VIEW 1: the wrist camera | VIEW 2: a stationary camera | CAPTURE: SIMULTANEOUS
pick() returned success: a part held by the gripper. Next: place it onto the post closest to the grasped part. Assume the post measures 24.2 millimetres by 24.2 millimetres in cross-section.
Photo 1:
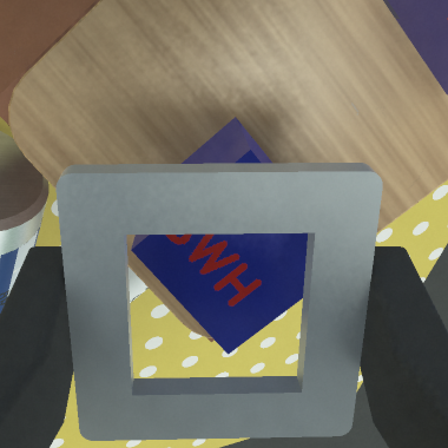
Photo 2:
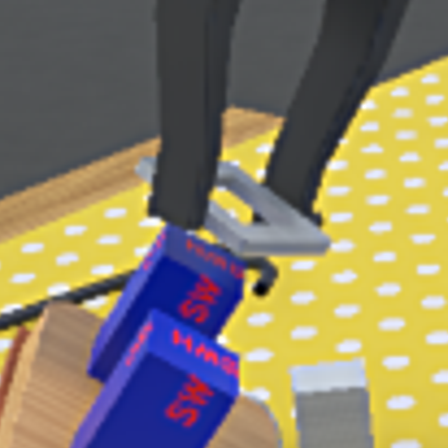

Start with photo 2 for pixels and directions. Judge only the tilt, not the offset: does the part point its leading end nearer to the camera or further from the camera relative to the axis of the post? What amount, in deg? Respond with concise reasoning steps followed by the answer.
If it were straight, the part would be seen about 71° from end-on
It's seen about 72° from end-on
Its back end leans 72 - 71 = 1° further from the camera, so its leading end points nearer to the camera
Answer: nearer, 1 degree
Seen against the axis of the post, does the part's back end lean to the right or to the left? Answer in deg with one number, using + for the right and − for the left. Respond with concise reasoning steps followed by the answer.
Leading end at [231, 213]
10 mm back along its center line: [248, 181]
If it were straight, that would be at [250, 183]
The difference has a component of 3.0 px to the left
At about 3.82 px/mm, that's 3.0 / 3.82 = 0.8 mm
Its back end leans asin(0.8 / 10) = 5° that way, so its leading end points to the right
Answer: -5
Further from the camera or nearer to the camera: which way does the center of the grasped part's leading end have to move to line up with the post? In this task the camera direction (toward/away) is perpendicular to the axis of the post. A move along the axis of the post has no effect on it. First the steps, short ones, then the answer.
Photo 2: leading end at [231, 213], post at [205, 257]
Photo 1: leading end at [216, 304], post at [238, 258]
Let g be the gap along the axis, d the offset away from photo 2's camera, and s the offset to the right in photo 2
s ≈ -0.4 mm
In photo 2 it looks 13.4 mm out along the axis: 0.94 g + 0.34 d = 13.4
In photo 1 it looks -4.3 mm across the axis (right is positive): -0.94 d - 0.33 s = -4.3
Solving: g = 12.5 mm, d = 4.7 mm
Answer: nearer
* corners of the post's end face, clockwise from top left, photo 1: [130, 250], [250, 149], [345, 266], [228, 354]
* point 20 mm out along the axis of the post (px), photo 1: [247, 306]
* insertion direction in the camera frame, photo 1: [-0.01, -0.38, 0.92]
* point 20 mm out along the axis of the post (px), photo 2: [243, 196]
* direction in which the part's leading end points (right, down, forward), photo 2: [-0.45, 0.85, 0.27]
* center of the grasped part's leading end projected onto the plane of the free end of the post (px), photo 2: [207, 251]
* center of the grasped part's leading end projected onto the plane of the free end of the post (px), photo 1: [214, 274]
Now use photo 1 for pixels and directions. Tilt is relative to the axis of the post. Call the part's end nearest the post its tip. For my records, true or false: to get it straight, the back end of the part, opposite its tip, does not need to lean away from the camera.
True
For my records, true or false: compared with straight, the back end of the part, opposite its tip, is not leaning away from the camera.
False
